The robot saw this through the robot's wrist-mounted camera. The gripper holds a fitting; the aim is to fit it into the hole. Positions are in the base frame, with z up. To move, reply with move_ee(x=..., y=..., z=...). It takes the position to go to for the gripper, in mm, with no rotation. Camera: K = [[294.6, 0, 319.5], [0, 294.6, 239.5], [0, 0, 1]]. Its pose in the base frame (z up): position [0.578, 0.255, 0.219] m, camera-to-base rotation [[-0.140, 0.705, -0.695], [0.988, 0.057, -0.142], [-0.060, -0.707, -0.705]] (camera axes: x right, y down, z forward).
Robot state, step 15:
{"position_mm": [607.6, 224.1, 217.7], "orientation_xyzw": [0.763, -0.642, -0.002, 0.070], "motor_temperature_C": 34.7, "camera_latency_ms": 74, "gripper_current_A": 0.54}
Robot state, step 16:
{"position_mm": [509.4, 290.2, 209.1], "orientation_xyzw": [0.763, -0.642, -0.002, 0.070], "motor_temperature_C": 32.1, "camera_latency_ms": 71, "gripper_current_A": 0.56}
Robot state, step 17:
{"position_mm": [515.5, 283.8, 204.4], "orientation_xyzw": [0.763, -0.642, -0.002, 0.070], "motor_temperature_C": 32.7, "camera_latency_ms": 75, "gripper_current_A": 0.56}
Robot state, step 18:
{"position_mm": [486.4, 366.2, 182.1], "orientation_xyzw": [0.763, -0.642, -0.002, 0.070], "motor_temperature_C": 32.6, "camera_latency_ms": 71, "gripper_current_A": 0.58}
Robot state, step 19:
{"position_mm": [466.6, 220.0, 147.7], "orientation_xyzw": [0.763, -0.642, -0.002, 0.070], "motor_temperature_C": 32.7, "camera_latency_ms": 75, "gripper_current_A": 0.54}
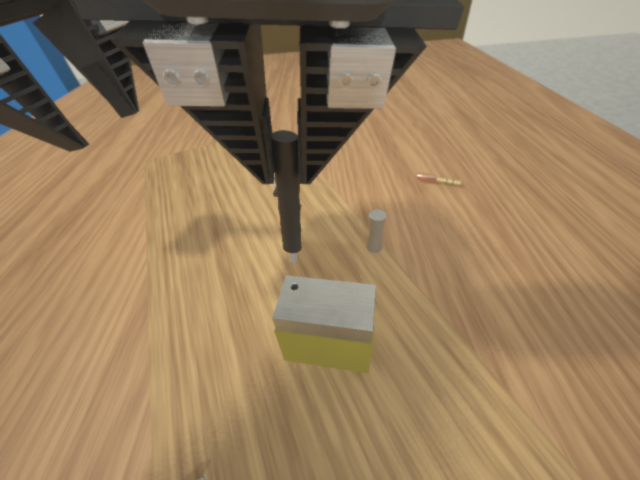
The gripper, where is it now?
[466.6, 220.0, 147.7]

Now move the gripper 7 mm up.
move_ee(x=466.6, y=220.0, z=154.7)
